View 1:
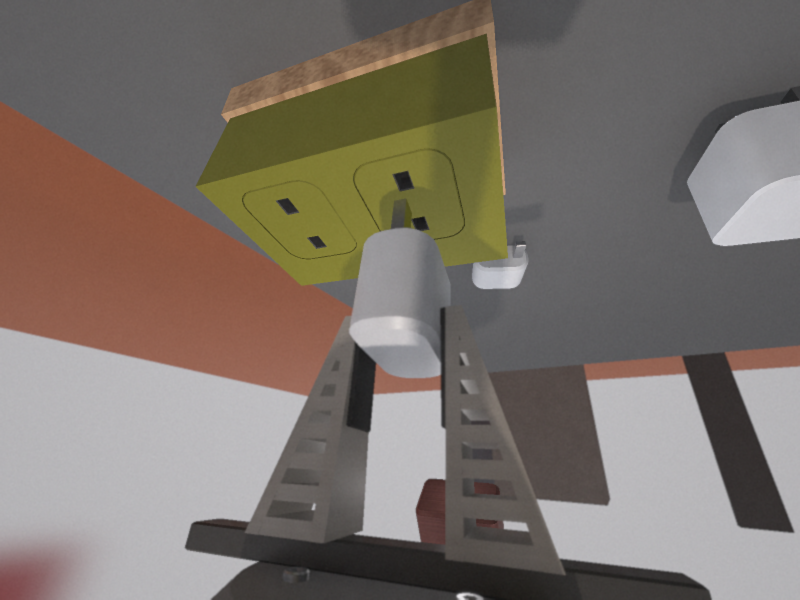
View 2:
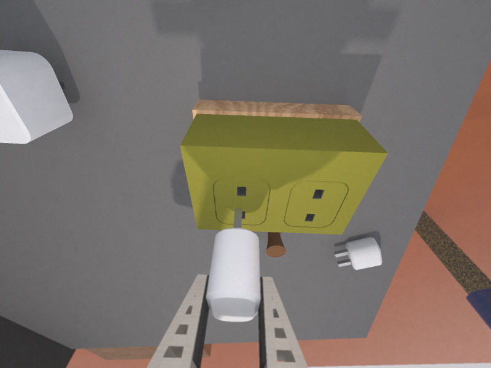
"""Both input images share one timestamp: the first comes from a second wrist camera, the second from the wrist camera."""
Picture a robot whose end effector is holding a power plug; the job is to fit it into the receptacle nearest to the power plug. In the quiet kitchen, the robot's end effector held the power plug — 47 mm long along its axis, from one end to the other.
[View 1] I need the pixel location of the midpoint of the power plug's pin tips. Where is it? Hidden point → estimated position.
(412,229)

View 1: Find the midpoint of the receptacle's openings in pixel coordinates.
(412,204)

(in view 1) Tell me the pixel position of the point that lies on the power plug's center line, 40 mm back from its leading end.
(405,334)

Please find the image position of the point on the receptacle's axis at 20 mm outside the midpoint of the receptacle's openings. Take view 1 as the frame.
(410,247)

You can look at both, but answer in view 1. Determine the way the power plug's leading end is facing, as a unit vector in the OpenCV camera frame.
[0.07, -0.85, 0.52]

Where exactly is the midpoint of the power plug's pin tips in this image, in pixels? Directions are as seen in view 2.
(238,222)

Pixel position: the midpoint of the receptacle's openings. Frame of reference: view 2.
(241,204)

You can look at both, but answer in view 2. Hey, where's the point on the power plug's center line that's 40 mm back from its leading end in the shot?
(234,294)

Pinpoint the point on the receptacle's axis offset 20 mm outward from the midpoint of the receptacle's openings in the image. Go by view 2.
(239,229)

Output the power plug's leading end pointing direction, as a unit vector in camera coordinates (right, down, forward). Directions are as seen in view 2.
[0.02, -0.69, 0.73]

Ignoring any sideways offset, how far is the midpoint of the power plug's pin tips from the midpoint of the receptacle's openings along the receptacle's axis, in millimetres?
13.6 mm

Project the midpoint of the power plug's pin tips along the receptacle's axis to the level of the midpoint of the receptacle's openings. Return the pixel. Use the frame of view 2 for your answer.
(239,205)

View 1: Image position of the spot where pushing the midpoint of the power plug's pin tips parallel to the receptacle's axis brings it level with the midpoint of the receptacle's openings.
(414,200)

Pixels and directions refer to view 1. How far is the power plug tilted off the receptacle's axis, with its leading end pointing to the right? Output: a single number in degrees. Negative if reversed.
0.8

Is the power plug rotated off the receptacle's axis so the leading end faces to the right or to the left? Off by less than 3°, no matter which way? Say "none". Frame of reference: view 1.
none

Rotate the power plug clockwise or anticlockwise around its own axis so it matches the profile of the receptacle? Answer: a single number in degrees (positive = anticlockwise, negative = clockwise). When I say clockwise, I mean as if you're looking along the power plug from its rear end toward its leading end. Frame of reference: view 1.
0.0

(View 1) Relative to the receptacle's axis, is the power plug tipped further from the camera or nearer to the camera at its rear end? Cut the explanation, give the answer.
nearer

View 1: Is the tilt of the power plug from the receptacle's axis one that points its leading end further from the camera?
yes

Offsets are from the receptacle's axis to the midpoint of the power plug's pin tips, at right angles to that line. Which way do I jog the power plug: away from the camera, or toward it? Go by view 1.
away
